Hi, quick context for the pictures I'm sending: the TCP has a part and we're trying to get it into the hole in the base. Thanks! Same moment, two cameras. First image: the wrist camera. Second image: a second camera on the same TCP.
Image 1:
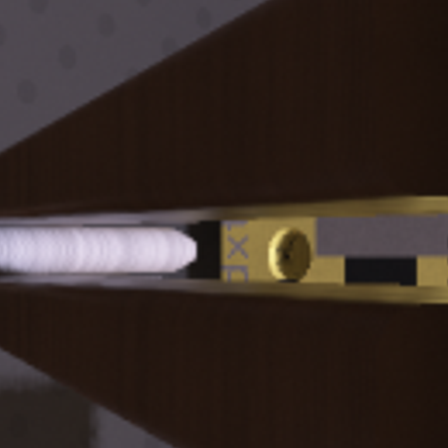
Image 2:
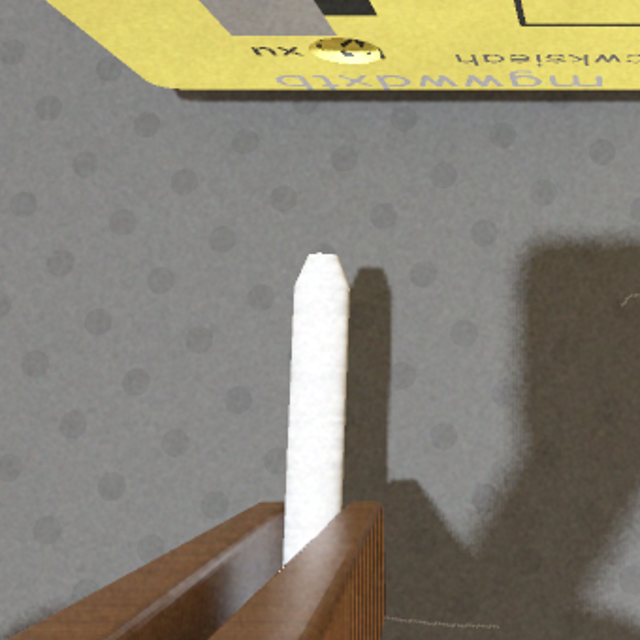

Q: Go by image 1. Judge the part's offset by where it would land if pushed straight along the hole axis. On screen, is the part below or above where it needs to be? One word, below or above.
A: above
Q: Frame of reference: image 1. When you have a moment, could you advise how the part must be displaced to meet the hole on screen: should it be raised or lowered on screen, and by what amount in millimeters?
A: Lowered, 1 mm
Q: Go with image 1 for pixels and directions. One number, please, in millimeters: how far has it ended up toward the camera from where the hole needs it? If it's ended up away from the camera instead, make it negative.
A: +3 mm
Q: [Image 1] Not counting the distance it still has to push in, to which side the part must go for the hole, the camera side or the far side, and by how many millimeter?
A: To the far side, 3 mm.
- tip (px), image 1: (188, 250)
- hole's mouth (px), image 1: (289, 255)
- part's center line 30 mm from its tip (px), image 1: (19, 250)
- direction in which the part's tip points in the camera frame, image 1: [0.85, 0.00, 0.53]
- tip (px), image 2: (323, 256)
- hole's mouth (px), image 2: (346, 51)
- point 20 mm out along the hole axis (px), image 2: (339, 214)
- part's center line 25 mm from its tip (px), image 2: (314, 479)
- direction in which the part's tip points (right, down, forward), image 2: [0.00, -0.99, 0.14]
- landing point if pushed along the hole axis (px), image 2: (332, 40)
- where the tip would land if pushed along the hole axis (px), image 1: (307, 250)
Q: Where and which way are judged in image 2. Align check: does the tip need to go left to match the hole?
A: no
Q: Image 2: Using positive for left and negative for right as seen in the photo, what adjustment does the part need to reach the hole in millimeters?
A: -2 mm
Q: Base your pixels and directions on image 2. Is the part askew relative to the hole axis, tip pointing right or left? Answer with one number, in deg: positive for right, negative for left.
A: 0
